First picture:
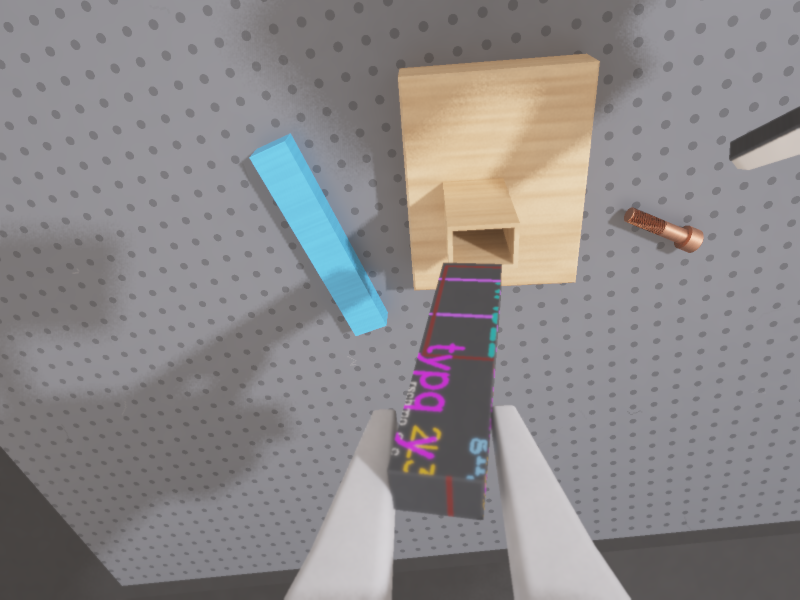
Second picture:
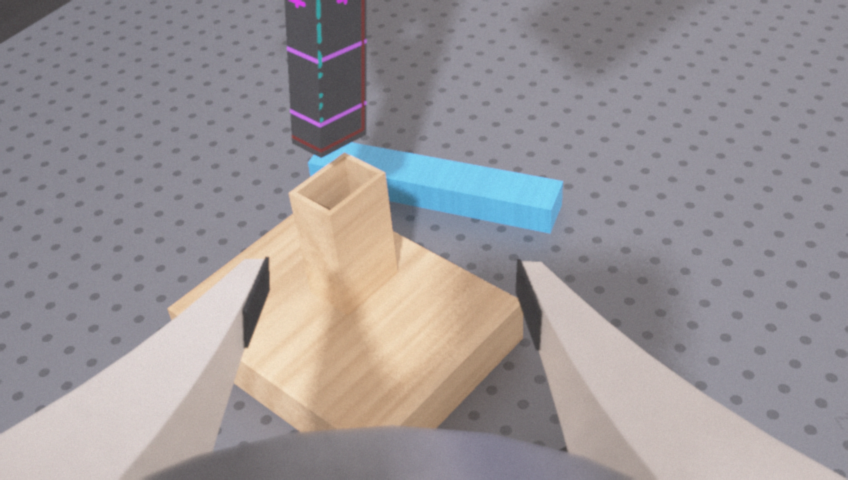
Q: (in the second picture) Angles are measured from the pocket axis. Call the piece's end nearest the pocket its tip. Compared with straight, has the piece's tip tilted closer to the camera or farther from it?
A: Closer to the camera.
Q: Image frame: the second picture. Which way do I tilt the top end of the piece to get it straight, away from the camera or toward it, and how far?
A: Toward the camera, 6 degrees
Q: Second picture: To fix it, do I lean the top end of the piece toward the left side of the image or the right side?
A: Left side
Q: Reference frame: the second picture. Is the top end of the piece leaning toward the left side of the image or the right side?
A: Right side
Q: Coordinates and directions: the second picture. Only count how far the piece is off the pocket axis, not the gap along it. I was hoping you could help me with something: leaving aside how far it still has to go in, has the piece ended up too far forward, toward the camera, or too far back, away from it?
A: back
